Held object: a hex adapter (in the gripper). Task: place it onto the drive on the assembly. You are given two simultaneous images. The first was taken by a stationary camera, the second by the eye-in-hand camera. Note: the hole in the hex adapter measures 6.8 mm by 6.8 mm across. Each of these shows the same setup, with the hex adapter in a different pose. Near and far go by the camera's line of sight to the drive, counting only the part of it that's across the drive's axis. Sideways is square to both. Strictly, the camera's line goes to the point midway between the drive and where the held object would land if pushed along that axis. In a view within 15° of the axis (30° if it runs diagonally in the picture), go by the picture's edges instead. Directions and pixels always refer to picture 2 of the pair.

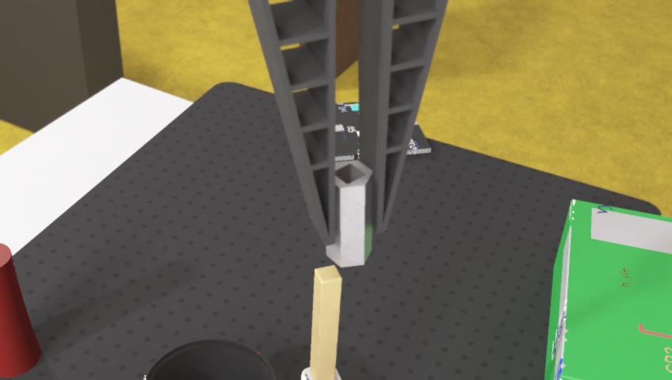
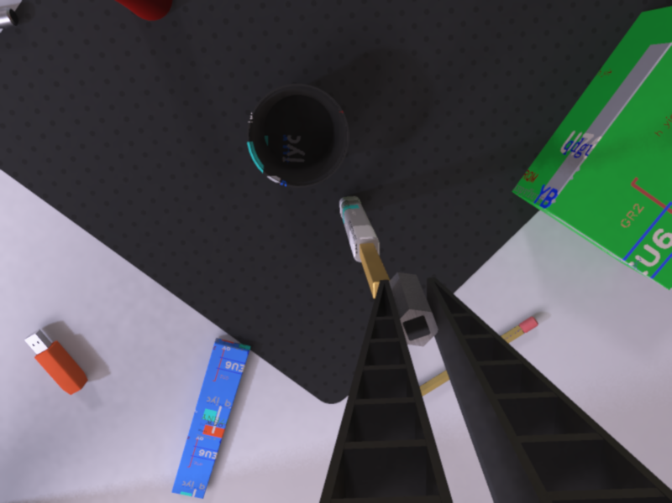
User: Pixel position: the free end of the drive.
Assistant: (382, 290)
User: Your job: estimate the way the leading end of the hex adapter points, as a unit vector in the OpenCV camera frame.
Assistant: [0.00, -0.33, 0.94]

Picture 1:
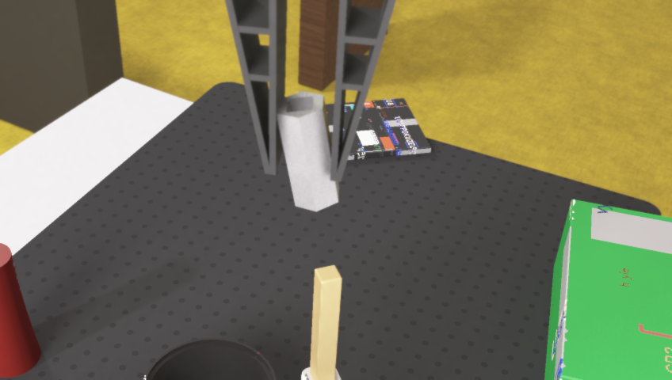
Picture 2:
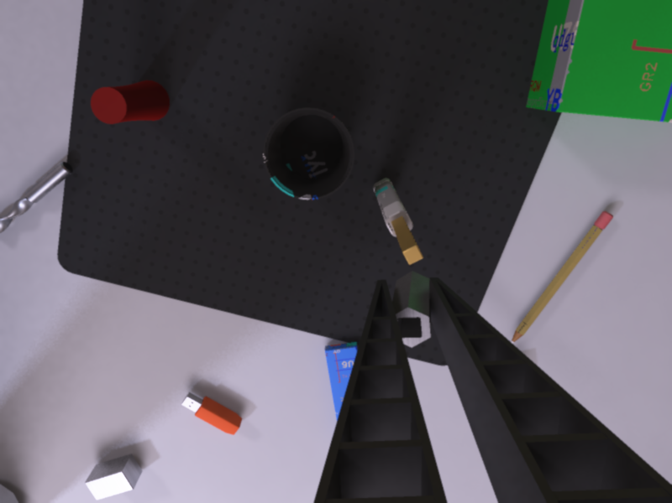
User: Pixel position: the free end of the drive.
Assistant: (413, 255)
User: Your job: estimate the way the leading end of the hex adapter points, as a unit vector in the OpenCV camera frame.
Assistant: [0.19, -0.33, 0.92]

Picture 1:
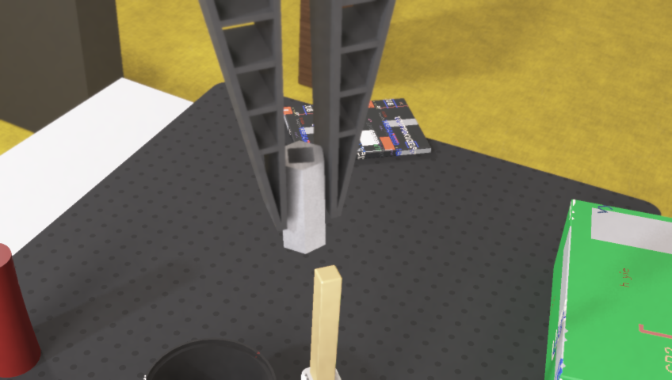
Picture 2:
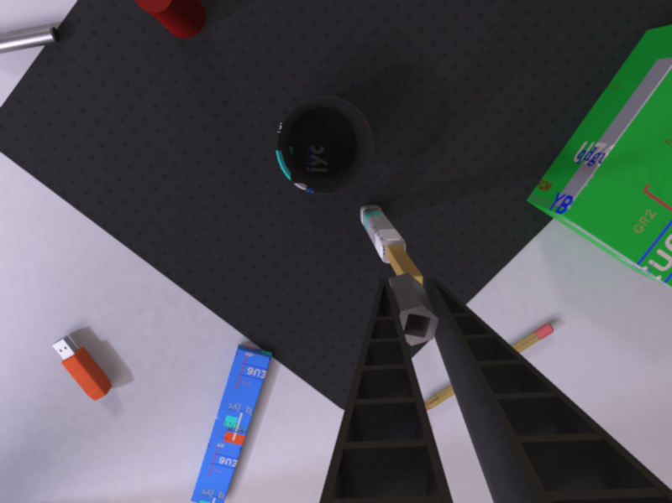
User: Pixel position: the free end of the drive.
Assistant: (414, 284)
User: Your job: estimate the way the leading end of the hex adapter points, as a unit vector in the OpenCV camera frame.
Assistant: [0.00, -0.29, 0.96]

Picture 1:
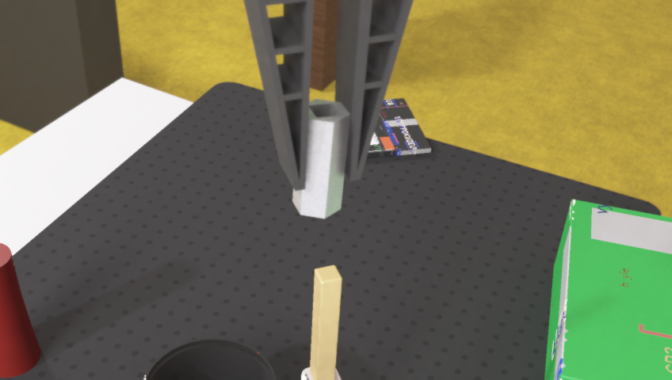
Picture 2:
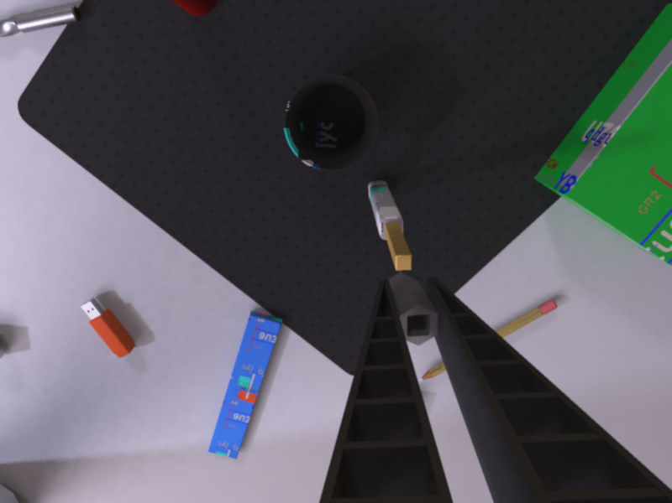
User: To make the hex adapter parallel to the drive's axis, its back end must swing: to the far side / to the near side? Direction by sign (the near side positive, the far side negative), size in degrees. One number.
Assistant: -2
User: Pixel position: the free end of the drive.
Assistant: (403, 263)
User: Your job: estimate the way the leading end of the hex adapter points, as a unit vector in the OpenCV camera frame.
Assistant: [-0.05, -0.29, 0.96]

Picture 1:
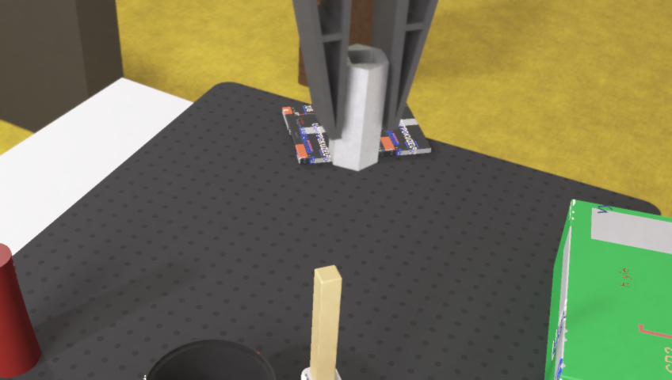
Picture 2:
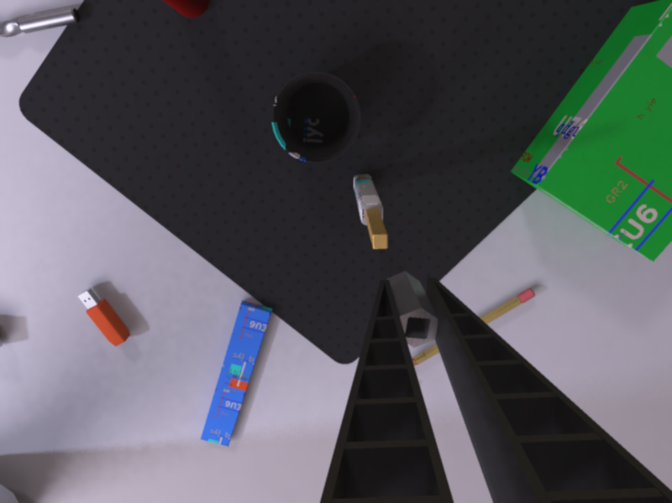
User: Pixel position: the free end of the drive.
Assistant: (380, 241)
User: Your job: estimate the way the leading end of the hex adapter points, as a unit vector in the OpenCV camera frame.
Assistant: [-0.02, -0.33, 0.94]
